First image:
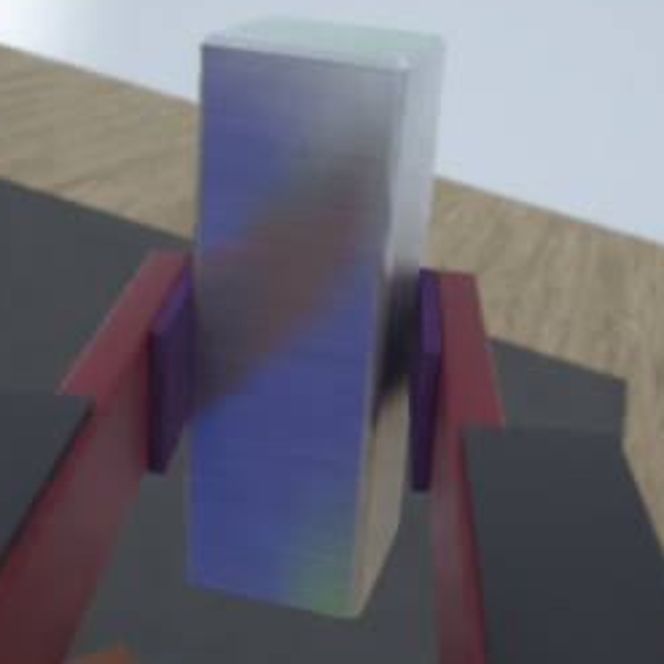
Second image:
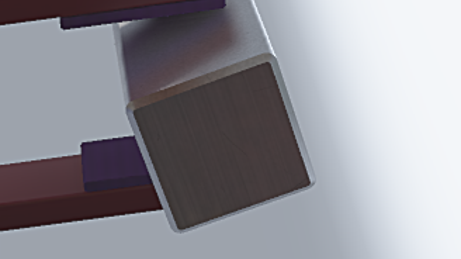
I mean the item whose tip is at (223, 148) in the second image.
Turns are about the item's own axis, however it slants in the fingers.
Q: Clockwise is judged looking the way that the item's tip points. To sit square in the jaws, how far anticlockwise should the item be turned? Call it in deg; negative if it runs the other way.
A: 13.0
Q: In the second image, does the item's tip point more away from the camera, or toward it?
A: toward
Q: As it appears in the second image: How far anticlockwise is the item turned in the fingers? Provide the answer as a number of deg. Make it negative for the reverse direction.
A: 13.0
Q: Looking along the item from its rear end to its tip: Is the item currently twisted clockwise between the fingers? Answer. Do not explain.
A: yes
